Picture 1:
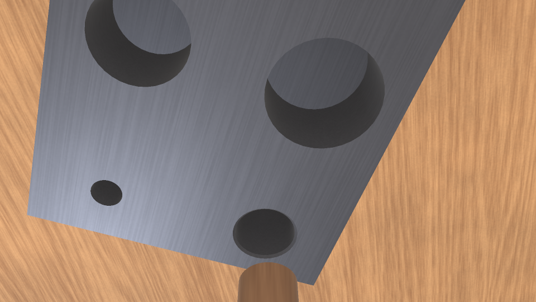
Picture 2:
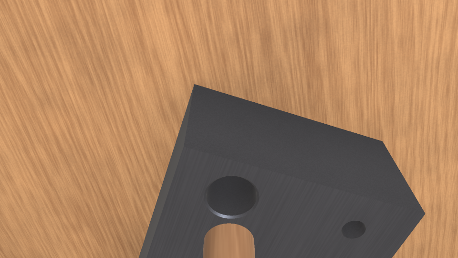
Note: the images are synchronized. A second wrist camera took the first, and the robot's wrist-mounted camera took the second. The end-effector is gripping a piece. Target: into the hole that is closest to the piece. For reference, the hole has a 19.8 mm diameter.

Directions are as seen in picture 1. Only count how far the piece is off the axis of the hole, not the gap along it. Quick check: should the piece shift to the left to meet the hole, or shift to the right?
It should shift to the left.
